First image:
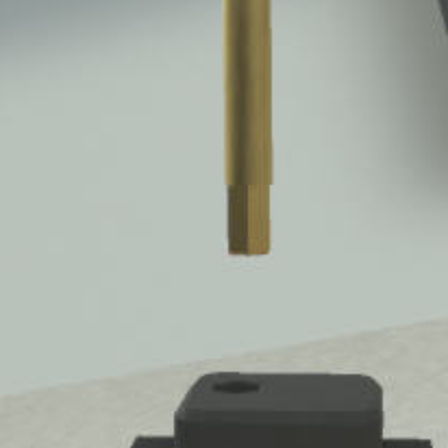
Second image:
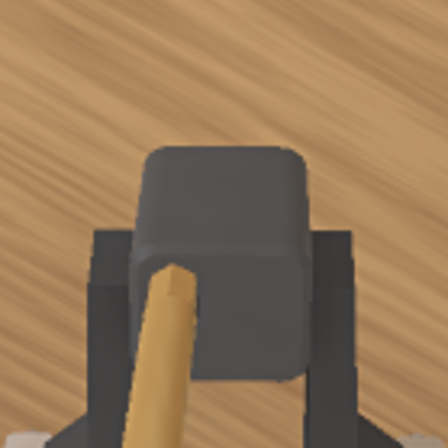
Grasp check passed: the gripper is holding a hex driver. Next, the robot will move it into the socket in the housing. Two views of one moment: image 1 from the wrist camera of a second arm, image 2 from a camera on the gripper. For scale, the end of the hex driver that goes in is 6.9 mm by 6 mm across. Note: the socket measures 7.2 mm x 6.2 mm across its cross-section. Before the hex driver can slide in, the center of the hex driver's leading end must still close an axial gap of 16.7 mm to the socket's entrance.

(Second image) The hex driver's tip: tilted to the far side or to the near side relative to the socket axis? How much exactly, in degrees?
Far side, 0.6°

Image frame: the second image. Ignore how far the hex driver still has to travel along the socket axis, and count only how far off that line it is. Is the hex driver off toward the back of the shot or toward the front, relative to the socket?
Toward the front

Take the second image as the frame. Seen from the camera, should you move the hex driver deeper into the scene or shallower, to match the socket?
Deeper

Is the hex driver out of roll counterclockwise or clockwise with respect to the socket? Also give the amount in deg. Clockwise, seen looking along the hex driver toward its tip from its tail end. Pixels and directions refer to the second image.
Counterclockwise, 3.3°

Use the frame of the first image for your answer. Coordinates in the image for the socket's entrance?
[236, 387]

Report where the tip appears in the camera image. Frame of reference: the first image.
[249, 253]

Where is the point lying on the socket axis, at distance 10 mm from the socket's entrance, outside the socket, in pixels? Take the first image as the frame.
[236, 314]

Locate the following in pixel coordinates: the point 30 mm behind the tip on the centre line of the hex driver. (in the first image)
[247, 45]

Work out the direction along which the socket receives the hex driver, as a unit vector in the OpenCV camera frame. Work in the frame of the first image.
[-0.01, 1.00, 0.08]

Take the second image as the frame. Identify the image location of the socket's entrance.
[176, 307]

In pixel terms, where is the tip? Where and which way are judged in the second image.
[174, 285]

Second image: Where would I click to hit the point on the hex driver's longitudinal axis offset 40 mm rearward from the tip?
[153, 436]

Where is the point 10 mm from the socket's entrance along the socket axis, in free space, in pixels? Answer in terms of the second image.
[173, 340]

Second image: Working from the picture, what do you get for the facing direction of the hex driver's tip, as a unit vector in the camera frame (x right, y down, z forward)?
[0.03, -0.44, 0.90]

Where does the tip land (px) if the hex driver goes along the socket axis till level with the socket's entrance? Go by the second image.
[179, 232]

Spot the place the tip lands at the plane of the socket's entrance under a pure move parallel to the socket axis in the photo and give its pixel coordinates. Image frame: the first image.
[248, 366]

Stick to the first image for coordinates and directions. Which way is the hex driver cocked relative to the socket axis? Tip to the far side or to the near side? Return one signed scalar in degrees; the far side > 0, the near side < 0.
-0.8
